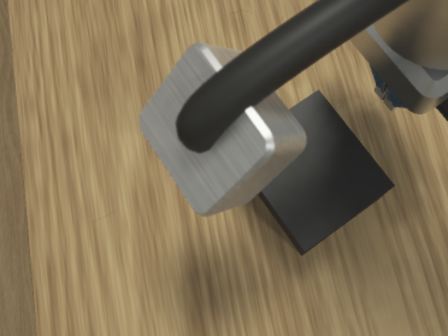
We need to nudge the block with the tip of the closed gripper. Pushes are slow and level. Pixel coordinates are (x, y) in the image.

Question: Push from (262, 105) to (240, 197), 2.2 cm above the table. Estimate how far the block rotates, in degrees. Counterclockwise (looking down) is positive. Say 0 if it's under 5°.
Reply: 34

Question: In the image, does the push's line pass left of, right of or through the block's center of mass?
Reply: Left of it

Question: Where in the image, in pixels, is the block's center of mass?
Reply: (309, 175)

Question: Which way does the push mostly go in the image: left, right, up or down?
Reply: down
